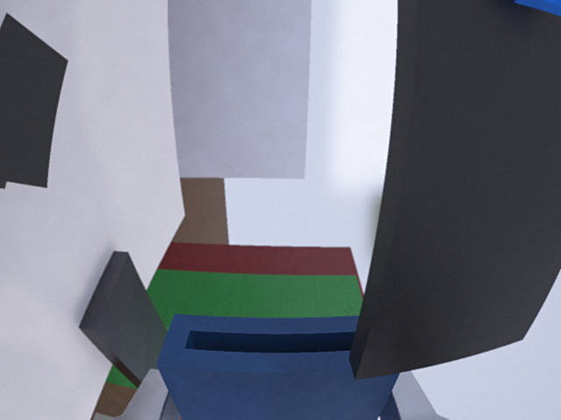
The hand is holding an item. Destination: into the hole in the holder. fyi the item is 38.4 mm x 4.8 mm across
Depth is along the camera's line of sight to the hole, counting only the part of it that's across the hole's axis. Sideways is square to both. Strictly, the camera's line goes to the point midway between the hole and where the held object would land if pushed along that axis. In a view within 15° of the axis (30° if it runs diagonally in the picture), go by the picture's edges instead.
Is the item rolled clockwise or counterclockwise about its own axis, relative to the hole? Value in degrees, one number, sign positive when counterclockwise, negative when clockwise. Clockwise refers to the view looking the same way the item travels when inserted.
+4
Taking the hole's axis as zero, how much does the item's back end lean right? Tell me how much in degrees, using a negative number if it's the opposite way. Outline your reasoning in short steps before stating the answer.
Tip at (447, 352)
50 mm back along its center line: (532, 60)
If it were straight, that would be at (529, 59)
The difference has a component of 4.1 px right
At about 6.84 px/mm, that's 4.1 / 6.84 = 0.6 mm
Its back end leans asin(0.6 / 50) = 1° that way, so its tip points left
Final answer: +1
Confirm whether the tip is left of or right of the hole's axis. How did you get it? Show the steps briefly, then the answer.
Tip at (447, 352), hole at (280, 343)
Gap along the axis ≈ 5.6 mm
Pushed straight in, it lands at (438, 370)
Its miss has a component of 163.1 px right
Scale that way ≈ 4.98 px/mm
Offset = 163.1 / 4.98 = 32.8 mm
Final answer: right
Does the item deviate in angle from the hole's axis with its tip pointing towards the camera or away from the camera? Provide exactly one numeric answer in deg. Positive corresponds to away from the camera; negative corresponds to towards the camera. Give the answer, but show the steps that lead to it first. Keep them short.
If it were straight, the item would be seen about 45° from end-on
It's seen about 46° from end-on
Its back end leans 46 - 45 = 1° away from the camera, so its tip points towards the camera
Final answer: -1
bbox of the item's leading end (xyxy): [348, 326, 522, 380]
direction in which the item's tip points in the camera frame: [-0.01, 0.91, 0.42]
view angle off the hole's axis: 40 deg
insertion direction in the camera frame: [0.00, 0.91, 0.42]
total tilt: 1 deg
